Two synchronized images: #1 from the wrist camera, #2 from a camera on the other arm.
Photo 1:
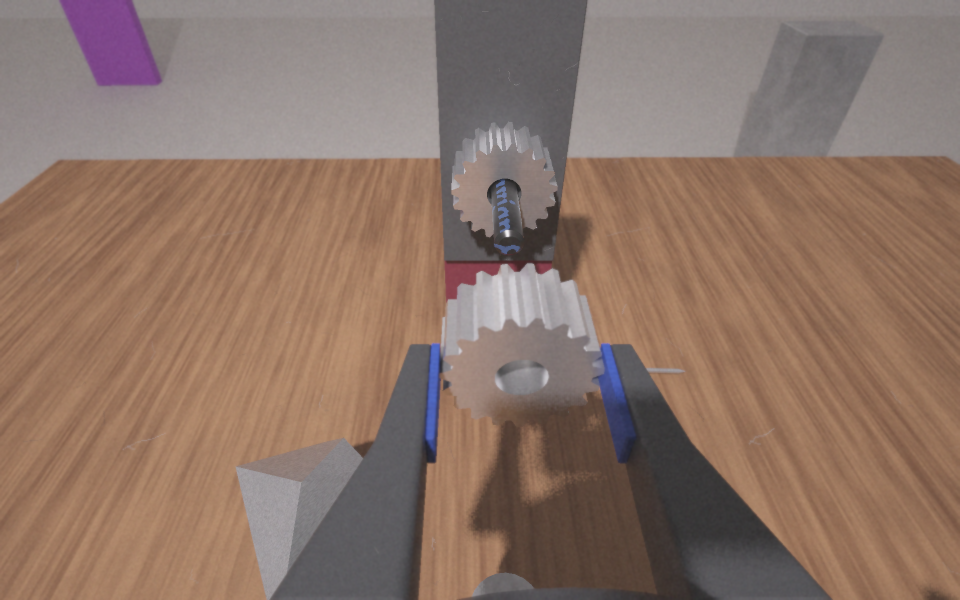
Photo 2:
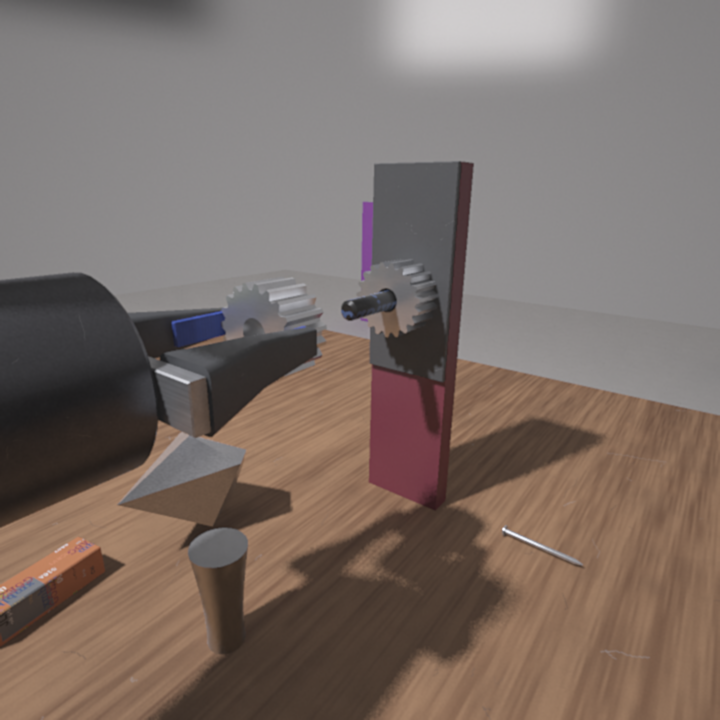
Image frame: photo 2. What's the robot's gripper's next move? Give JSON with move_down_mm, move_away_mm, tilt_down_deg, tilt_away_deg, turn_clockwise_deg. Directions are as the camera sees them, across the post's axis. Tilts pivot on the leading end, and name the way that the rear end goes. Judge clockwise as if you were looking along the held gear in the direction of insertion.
{"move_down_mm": 0.9, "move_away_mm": -0.3, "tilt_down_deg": 0, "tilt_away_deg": 0, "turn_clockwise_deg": 0}
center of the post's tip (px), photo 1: (509, 245)
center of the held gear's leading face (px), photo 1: (515, 321)
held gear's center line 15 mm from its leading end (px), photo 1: (519, 358)
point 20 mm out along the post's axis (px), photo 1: (513, 279)
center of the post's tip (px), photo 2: (347, 311)
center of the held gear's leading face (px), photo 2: (290, 324)
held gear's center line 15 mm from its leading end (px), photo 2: (266, 331)
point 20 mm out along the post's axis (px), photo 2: (321, 318)
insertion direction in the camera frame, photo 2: [0.60, -0.24, 0.76]
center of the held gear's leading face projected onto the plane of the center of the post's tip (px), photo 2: (346, 309)
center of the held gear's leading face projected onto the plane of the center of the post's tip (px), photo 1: (508, 243)
